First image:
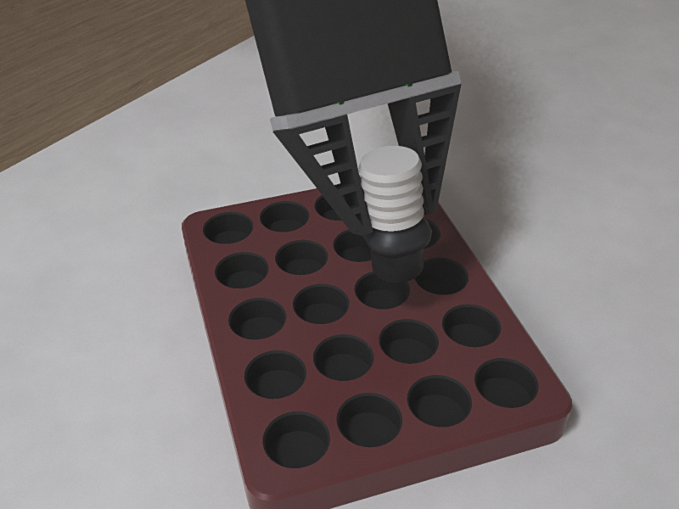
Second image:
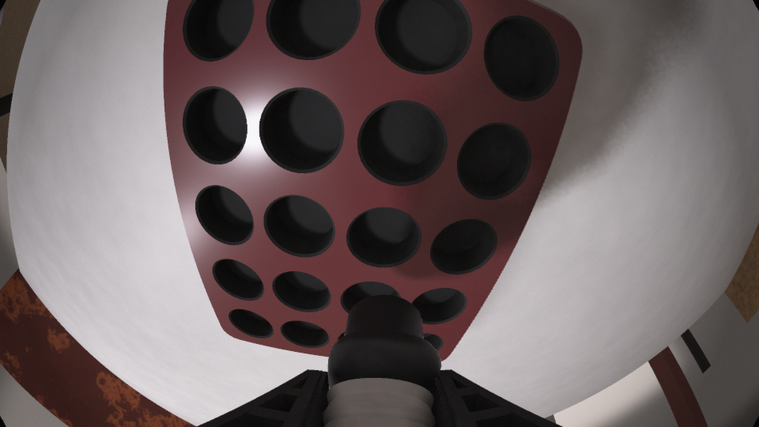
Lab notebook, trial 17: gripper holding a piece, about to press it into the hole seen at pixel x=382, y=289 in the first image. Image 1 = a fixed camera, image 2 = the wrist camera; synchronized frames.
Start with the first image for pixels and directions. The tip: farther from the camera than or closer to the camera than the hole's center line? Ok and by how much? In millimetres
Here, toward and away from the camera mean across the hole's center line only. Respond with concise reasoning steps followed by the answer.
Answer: The first image: tip at (398, 267), hole at (382, 289)
The second image: tip at (384, 320), hole at (384, 239)
Let g be the gap along the axis, d the offset away from the first image's camera, and s the offset to the right in the first image
s ≈ 7.5 mm
In the first image it looks 11.0 mm out along the axis: 0.72 g + 0.7 d - 0.01 s = 11.0
In the second image it looks 28.0 mm out along the axis: 0.6 g - 0.67 d + 0.43 s = 28.0
Solving: g = 27.4 mm, d = -12.4 mm
Answer: Closer, 12.4 mm
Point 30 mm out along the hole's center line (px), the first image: (383, 246)
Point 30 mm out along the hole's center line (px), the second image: (385, 298)
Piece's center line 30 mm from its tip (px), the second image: (380, 396)
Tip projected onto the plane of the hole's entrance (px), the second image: (383, 267)
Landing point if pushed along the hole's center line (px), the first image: (395, 306)
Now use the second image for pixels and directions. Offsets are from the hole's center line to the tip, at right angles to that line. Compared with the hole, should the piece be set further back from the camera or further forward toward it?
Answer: Further forward
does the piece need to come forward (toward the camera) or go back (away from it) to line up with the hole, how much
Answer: forward, 14.5 mm
